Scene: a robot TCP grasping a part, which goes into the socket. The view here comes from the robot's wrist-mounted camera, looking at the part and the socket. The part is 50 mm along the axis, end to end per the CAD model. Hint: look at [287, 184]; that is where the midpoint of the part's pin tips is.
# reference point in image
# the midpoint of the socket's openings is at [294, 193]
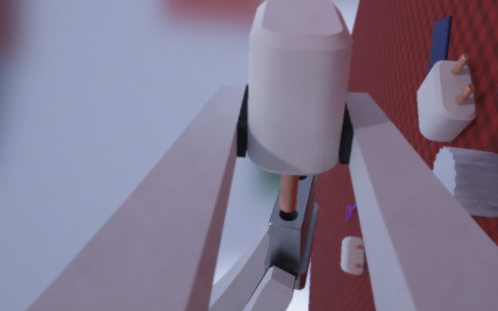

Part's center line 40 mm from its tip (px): [297, 50]
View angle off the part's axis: 52 degrees
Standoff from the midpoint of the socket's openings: 13.4 mm
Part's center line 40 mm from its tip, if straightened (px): [289, 52]
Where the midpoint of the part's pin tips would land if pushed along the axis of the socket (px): [287, 220]
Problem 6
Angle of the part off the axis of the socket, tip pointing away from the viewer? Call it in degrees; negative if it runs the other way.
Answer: -2
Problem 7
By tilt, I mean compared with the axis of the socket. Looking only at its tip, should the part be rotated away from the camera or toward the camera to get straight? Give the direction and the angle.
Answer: Away from the camera, 2°
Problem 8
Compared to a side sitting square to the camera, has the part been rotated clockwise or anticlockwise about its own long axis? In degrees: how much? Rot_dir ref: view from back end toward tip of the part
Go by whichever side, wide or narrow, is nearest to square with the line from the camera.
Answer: Anticlockwise, 2 degrees
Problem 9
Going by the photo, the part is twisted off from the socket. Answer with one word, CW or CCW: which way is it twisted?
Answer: CCW
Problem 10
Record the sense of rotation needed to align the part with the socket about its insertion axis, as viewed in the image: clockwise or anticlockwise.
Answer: clockwise
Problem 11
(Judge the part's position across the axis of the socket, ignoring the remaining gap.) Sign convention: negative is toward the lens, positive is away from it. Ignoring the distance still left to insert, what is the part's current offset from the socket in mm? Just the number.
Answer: -11.7
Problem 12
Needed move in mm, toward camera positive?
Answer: -11.7 mm
